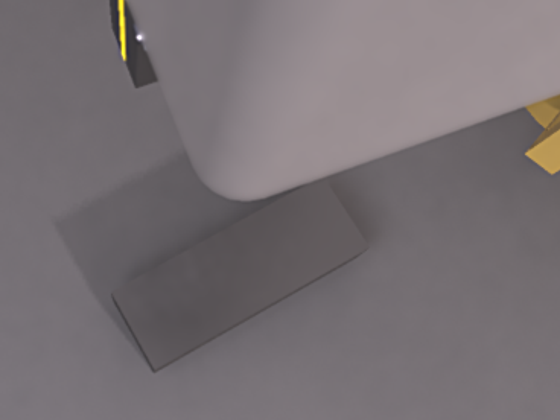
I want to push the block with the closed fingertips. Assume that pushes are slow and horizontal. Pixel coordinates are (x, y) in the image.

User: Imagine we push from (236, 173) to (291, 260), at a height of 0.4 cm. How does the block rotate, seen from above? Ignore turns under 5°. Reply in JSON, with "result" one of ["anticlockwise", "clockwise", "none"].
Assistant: {"result": "clockwise"}
